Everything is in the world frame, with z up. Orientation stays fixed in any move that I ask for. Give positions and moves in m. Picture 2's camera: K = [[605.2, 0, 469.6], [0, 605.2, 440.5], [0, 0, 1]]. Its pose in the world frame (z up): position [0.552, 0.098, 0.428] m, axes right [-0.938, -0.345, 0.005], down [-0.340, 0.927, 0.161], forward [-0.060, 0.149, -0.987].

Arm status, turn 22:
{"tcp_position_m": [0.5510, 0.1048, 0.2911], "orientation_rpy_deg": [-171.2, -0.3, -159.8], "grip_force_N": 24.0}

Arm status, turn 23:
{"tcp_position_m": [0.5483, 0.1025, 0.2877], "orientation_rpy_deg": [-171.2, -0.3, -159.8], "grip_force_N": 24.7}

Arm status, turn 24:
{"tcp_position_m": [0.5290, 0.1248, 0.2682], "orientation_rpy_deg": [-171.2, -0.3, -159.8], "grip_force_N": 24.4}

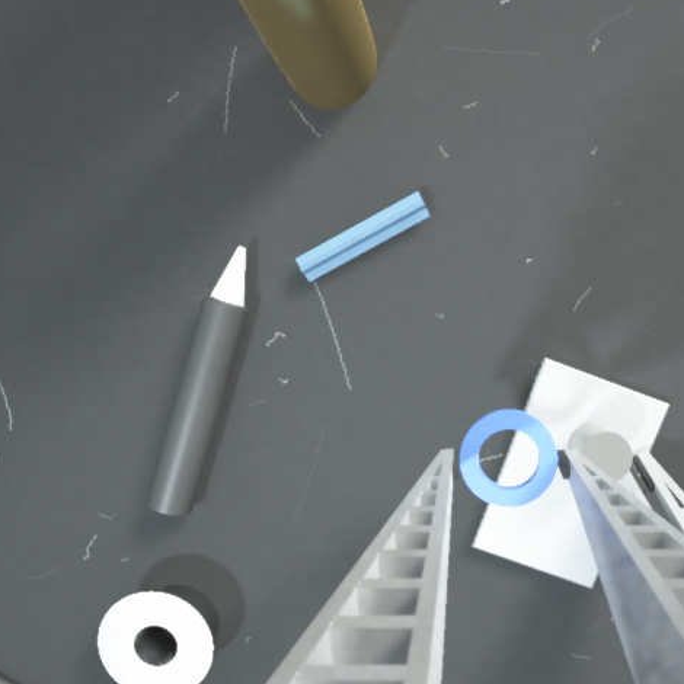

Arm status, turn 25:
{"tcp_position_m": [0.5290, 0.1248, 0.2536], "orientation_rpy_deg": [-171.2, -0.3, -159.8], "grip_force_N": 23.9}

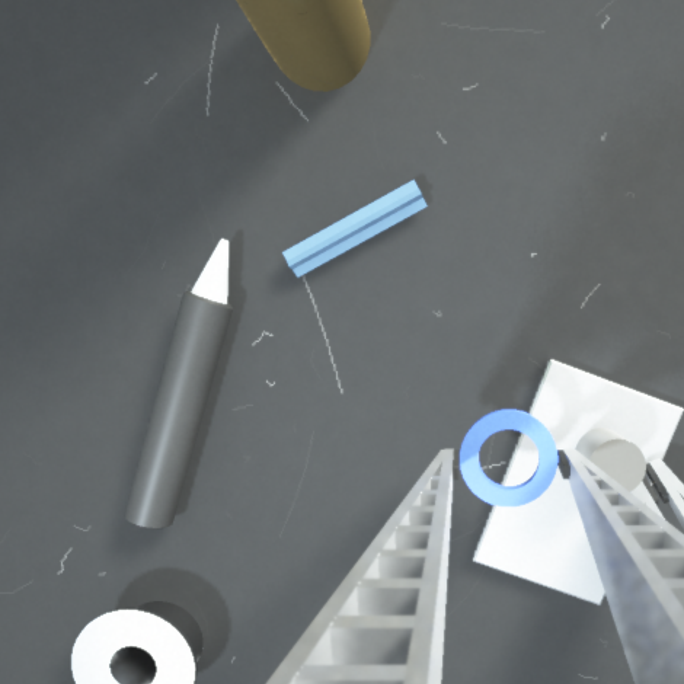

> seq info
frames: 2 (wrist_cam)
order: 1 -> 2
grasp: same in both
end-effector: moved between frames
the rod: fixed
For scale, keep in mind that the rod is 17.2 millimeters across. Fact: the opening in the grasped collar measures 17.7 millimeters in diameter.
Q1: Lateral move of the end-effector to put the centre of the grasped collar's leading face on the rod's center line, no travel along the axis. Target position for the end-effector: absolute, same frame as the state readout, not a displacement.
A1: [0.4973, 0.1168, 0.2536]
